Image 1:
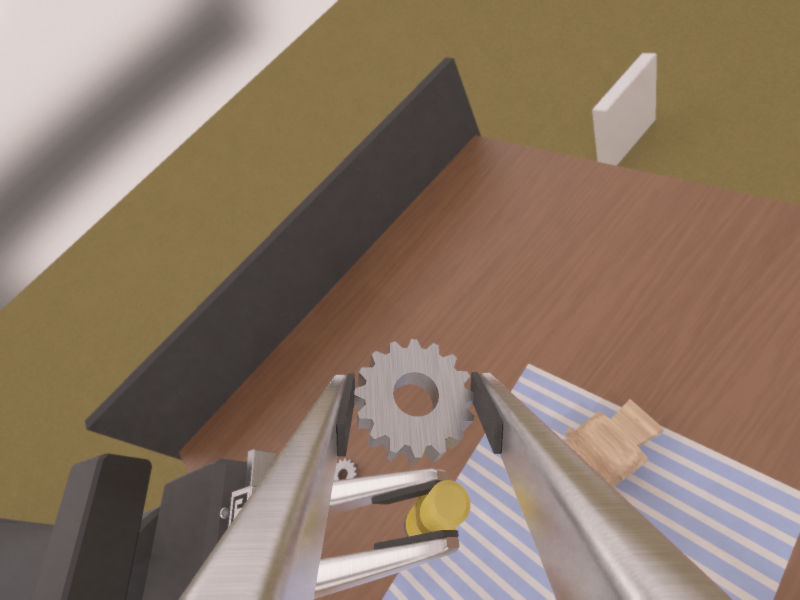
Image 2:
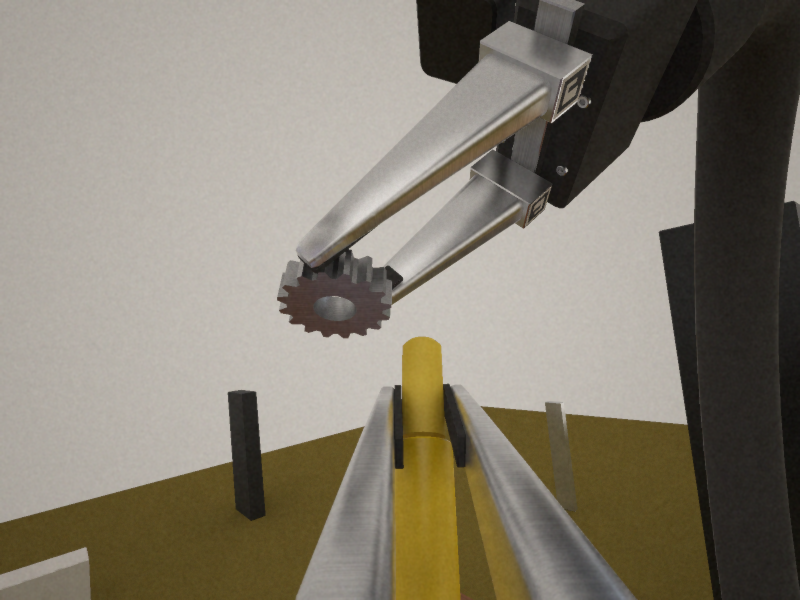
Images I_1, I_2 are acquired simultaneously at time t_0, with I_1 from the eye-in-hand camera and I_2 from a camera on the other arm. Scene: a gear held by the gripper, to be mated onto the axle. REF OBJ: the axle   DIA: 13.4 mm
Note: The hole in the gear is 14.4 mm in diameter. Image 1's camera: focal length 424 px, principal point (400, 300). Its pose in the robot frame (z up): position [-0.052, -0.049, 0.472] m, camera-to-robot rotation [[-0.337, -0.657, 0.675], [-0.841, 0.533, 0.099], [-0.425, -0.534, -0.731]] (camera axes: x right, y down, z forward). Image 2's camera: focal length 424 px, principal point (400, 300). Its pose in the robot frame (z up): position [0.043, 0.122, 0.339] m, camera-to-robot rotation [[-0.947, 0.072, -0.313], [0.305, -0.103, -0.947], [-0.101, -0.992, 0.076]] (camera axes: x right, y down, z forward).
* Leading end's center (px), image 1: (411, 404)
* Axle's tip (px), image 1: (450, 502)
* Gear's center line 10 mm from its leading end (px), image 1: (416, 394)
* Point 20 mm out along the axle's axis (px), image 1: (461, 492)
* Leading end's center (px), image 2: (334, 309)
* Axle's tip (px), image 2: (421, 343)
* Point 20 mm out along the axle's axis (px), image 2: (420, 294)
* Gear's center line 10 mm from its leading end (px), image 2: (337, 285)
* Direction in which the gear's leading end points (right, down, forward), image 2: [-0.01, 0.80, -0.59]
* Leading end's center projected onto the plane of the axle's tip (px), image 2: (332, 329)
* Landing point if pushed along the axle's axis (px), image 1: (409, 412)
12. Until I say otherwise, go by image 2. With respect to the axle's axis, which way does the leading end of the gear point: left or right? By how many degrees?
0°
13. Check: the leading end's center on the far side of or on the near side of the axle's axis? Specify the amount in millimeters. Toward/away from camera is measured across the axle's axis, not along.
7.5 mm to the near side
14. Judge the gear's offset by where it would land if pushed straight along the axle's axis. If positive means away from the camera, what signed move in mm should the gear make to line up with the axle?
+7.5 mm
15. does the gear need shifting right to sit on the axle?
yes
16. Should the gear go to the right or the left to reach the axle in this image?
The right
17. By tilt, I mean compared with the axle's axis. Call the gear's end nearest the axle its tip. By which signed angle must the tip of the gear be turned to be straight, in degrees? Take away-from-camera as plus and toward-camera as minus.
+5°
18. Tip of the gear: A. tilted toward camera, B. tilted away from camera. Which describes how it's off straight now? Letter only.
A
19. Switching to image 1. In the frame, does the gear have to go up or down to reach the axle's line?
It has to go down in the frame.
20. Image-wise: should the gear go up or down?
Down
